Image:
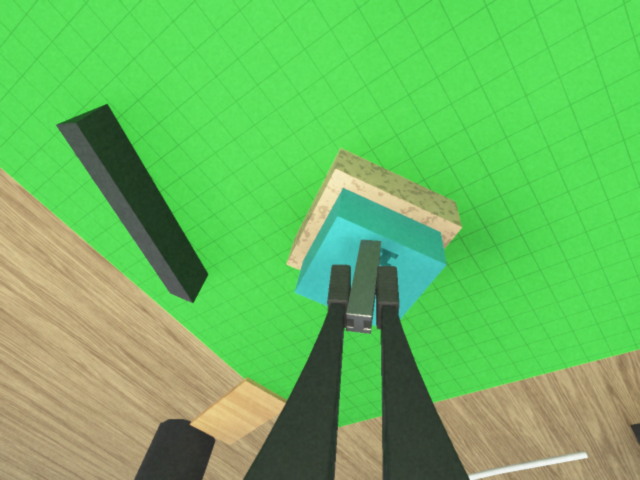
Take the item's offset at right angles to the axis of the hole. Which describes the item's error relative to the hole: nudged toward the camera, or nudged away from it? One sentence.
It's nudged toward the camera.

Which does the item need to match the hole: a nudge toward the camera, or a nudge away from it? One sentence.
It needs a nudge away from the camera.

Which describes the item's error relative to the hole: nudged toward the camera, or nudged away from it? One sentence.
It's nudged toward the camera.

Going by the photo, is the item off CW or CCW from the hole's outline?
It's off 26° CCW.

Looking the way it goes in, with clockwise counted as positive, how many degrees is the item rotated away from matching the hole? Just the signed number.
-26

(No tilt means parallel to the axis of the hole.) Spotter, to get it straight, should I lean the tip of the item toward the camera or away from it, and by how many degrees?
Toward the camera, 2°

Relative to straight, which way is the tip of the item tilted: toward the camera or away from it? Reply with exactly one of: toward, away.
away

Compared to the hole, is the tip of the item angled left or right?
Right.

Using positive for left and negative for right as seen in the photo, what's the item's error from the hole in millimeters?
+6 mm

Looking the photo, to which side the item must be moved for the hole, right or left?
Right
